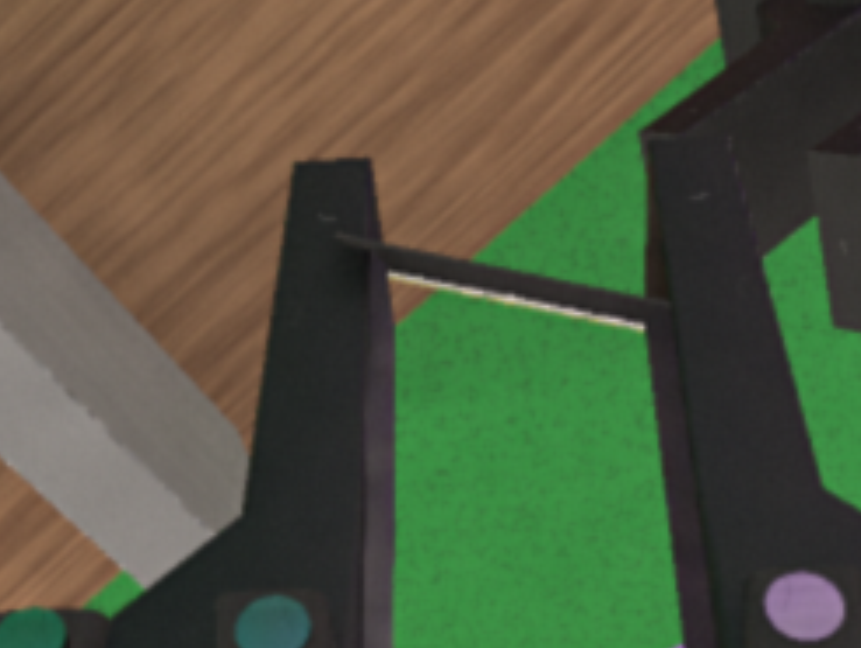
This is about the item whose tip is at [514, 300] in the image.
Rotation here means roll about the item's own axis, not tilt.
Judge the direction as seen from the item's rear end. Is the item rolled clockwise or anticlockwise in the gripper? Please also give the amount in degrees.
Clockwise, 15 degrees

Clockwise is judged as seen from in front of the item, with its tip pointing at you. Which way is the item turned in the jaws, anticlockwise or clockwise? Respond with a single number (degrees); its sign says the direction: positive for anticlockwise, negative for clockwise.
15

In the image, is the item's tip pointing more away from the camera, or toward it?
Away
